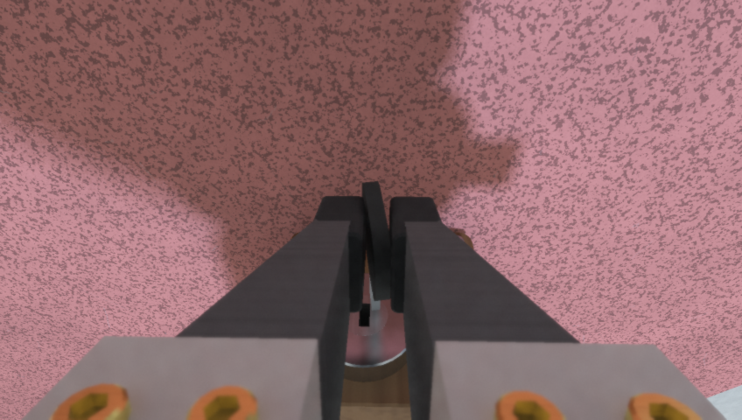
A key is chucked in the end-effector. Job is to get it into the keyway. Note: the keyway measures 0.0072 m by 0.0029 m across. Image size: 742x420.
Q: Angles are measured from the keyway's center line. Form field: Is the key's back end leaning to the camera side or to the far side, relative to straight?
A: The back end leans 8° to the camera side.

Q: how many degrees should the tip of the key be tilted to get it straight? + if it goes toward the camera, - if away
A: +8°

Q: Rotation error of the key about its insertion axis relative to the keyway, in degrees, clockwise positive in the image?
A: -8

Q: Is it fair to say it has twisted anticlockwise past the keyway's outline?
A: Yes

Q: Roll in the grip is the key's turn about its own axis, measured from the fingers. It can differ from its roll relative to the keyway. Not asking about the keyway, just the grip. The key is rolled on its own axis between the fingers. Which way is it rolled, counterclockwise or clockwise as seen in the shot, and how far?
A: Counterclockwise, 8°

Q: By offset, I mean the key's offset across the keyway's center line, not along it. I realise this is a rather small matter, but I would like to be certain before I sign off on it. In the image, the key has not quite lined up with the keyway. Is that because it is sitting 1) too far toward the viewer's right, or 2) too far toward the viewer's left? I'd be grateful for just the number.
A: 1

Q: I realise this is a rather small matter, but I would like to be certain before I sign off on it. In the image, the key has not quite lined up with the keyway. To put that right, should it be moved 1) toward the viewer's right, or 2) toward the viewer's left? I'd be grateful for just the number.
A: 2

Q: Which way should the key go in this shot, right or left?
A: It should go left.

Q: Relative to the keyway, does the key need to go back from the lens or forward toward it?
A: Forward toward the lens, 2.3 mm.

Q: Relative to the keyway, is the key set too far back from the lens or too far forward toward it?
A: Too far back from the lens, 2.3 mm.
